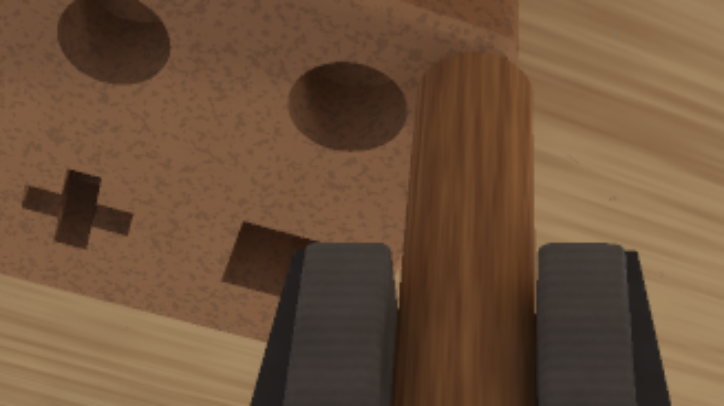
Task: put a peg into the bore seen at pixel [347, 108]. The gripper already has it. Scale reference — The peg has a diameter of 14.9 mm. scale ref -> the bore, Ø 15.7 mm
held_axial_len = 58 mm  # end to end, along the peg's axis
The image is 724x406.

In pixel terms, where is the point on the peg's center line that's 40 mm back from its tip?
[465, 350]

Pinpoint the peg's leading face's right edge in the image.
[532, 102]

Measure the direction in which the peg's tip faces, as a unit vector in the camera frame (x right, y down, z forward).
[-0.02, -0.80, 0.60]

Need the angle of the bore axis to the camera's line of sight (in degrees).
42°

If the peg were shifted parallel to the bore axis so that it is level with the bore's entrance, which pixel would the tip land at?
[475, 96]

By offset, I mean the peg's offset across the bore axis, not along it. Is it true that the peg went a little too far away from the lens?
No

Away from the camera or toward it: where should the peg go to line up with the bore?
Away from it
